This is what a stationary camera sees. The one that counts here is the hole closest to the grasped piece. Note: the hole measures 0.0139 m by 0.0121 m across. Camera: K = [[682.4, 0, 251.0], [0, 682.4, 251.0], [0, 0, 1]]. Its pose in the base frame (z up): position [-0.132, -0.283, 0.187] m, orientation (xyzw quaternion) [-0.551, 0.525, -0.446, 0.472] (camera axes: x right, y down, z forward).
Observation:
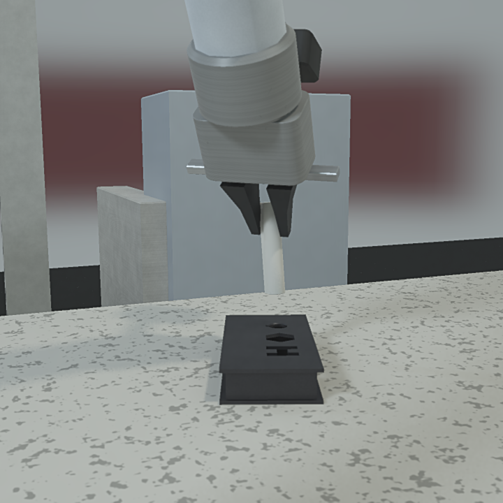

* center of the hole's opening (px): (278, 325)
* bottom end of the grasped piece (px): (276, 293)
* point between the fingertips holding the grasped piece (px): (271, 233)
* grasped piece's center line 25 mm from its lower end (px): (274, 255)
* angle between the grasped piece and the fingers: 35°
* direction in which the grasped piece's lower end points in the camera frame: [0.07, 0.99, 0.09]
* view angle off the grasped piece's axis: 81°
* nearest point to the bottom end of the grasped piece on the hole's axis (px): (278, 293)
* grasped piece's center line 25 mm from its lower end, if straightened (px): (276, 255)
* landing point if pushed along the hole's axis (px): (276, 325)
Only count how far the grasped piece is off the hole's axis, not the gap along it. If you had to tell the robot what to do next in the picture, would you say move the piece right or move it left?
I'd say move it right.
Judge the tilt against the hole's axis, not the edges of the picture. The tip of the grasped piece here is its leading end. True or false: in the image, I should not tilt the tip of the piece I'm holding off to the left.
False
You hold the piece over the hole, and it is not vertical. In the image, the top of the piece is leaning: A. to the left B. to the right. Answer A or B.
A
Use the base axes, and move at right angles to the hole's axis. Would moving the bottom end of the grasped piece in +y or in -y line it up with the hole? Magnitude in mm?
1.1 mm -y
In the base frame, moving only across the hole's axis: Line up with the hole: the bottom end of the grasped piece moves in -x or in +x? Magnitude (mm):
Unclear from this view: probably between 3.0 mm -x and 8.0 mm +x. A closer look or another angle would help.
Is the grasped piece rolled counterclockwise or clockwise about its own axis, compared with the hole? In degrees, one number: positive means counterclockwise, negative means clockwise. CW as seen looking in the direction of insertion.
-19
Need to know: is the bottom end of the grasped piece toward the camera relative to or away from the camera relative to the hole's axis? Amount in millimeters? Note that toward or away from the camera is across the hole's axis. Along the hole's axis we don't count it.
Unclear from this view: probably between 4.0 mm toward and 7.0 mm away. A closer look or another angle would help.
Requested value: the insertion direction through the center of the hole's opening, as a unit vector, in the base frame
[0.00, 0.00, -1.00]
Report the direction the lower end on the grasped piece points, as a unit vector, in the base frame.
[-0.06, -0.07, -1.00]
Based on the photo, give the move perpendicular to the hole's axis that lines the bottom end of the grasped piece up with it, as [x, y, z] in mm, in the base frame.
[-0.8, -1.1, 0.0]
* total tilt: 5°
